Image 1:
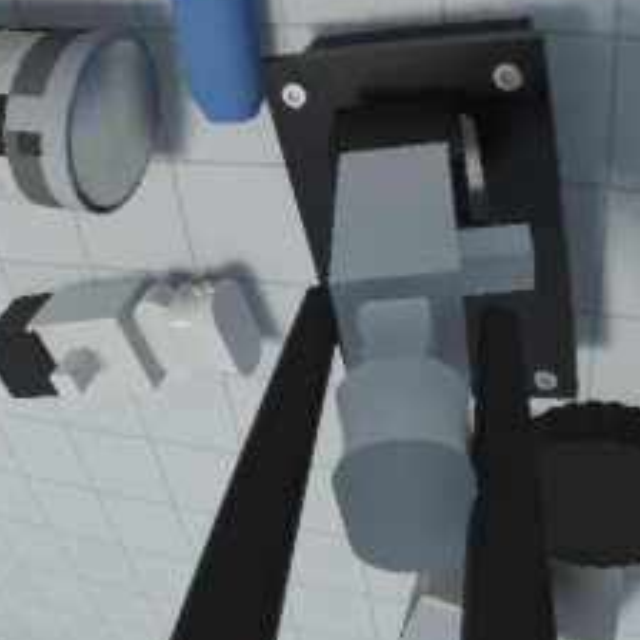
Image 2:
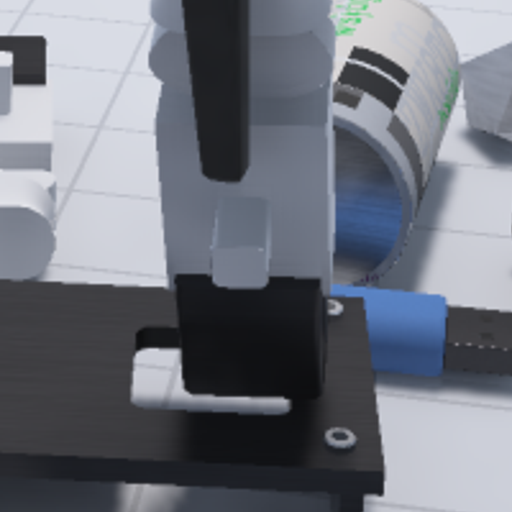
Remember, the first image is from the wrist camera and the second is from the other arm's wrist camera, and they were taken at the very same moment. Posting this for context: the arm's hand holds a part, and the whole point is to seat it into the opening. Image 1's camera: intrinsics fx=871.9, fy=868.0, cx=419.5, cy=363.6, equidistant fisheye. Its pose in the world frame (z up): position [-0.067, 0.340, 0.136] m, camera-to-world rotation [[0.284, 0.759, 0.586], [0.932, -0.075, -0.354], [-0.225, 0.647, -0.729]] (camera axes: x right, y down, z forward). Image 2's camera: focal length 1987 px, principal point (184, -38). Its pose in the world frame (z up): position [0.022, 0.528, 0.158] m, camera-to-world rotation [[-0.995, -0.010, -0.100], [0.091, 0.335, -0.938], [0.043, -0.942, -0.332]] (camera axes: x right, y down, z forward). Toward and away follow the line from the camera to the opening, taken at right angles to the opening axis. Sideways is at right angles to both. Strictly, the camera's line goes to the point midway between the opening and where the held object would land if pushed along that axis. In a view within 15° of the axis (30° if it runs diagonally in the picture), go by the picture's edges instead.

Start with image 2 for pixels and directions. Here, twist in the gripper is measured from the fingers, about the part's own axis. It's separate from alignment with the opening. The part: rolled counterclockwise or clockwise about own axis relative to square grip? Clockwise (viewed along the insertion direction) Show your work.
Across its tip, its midline runs from (193, 347) to (323, 352)
Square in the fingers, that would run from (195, 338) to (321, 361)
So it's rolled about 12° counterclockwise
Answer: counterclockwise
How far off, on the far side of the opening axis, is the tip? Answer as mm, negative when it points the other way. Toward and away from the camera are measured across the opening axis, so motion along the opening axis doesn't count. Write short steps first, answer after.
Image 2: tip at (258, 349), opening at (211, 368)
Image 1: tip at (400, 151), opening at (416, 177)
Let g be the gap along the axis, d the offset away from image 2's camera, and s the offset to the right in image 2
s ≈ 6.2 mm
In image 2 it looks 2.9 mm out along the axis: 0.86 g + 0.51 d - 0.01 s = 2.9
In image 1 it looks -3.9 mm across the axis (right is positive): -0.86 d - 0.51 s = -3.9
Solving: g = 2.9 mm, d = 0.9 mm
Answer: 0.9
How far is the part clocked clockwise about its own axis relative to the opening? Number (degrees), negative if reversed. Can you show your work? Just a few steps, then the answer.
Across its tip, its midline runs from (193, 347) to (323, 352)
Matched to the opening, that would run from (192, 351) to (323, 348)
So it's rolled about 5° clockwise
Answer: 5
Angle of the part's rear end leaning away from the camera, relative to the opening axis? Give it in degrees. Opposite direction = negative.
-14
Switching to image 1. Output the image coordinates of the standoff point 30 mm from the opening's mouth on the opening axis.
(365, 285)
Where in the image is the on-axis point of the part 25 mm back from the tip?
(403, 247)
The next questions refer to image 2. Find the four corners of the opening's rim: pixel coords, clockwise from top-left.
(136, 325), (287, 332), (291, 415), (129, 407)
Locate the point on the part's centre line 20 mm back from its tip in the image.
(252, 237)
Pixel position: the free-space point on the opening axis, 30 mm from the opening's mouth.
(222, 168)
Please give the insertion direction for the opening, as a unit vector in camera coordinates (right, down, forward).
[-0.04, 0.94, 0.33]
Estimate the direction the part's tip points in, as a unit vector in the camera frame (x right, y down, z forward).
[0.06, 0.84, 0.55]
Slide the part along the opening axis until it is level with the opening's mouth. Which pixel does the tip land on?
(256, 368)
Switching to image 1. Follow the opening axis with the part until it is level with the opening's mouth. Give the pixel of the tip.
(405, 143)
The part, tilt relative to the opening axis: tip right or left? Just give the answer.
left
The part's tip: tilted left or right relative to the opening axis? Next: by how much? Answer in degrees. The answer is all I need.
14° left
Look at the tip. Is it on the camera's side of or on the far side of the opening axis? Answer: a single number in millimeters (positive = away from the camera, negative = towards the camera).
-4.7
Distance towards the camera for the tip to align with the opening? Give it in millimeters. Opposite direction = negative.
-4.7
